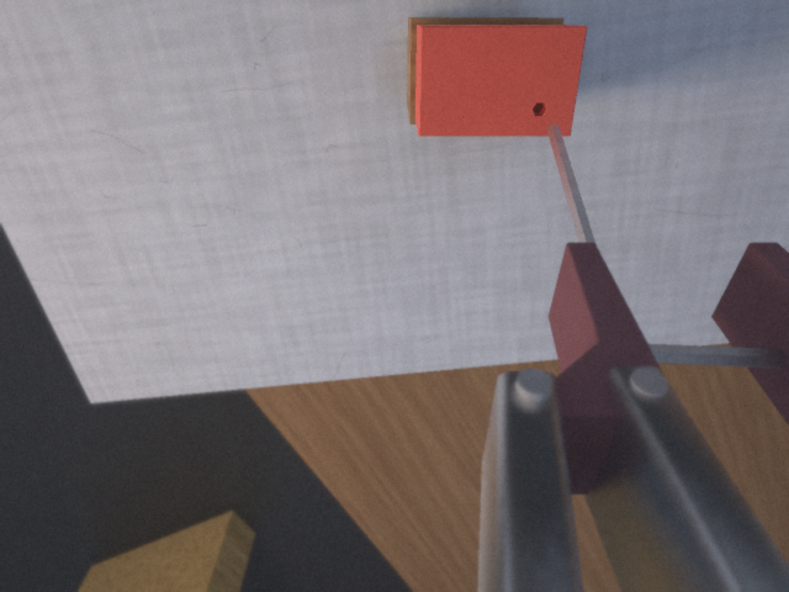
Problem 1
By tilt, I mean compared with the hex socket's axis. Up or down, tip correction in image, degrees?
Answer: Down 18.2°
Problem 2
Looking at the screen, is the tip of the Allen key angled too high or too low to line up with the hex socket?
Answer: Too high
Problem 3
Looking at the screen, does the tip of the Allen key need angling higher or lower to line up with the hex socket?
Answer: Lower
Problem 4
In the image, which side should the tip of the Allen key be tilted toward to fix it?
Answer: Left
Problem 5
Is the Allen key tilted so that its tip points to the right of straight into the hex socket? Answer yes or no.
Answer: yes
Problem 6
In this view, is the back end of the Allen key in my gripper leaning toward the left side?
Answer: Yes
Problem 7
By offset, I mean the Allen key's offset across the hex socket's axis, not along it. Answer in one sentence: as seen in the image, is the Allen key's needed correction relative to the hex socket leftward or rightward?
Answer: Its needed correction is leftward.
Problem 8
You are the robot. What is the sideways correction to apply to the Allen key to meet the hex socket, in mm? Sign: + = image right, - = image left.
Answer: -2.1 mm
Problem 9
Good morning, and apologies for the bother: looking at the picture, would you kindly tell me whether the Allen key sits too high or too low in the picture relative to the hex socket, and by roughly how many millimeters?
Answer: Too low, by 4.0 mm
